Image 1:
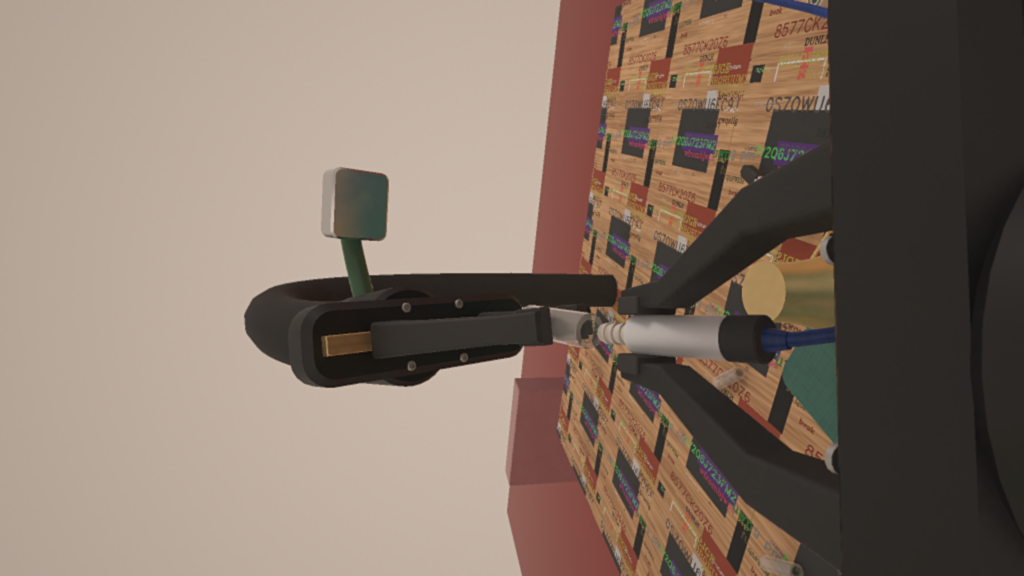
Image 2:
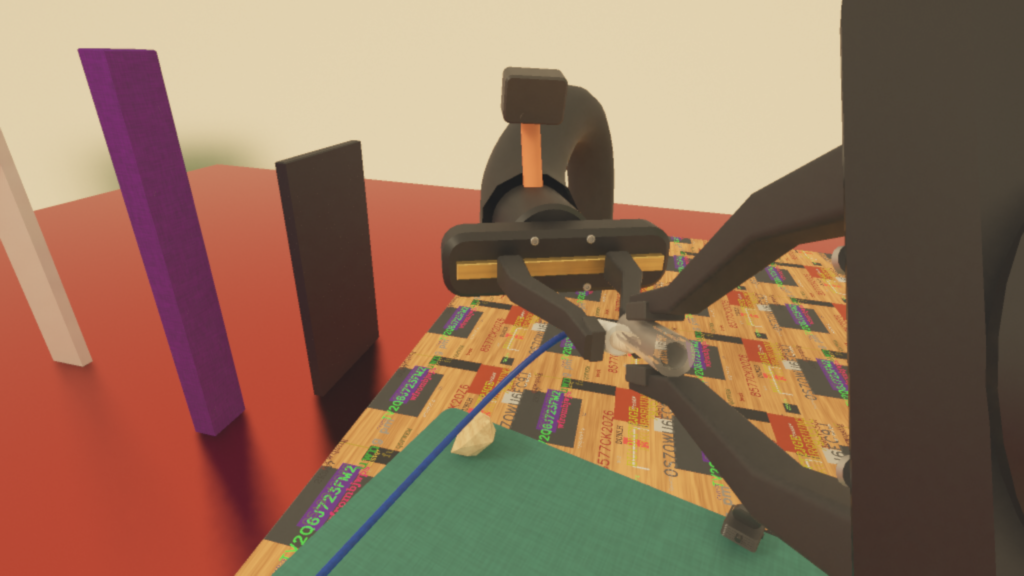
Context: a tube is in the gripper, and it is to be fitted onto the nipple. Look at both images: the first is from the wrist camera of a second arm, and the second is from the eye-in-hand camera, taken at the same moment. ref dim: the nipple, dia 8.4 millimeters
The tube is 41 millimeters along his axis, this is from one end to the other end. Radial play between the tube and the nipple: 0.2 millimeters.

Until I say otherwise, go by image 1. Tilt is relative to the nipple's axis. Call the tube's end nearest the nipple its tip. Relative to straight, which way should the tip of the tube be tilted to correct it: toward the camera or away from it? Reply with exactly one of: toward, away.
away

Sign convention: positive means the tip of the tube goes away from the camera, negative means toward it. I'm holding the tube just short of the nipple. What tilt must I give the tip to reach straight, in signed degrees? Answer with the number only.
6

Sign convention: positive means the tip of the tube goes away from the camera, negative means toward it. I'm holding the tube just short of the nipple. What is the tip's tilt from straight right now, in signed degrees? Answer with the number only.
-6

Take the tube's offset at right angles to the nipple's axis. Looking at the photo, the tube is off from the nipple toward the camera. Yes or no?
Yes

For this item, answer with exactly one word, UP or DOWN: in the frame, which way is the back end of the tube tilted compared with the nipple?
UP

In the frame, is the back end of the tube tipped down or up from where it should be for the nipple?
up
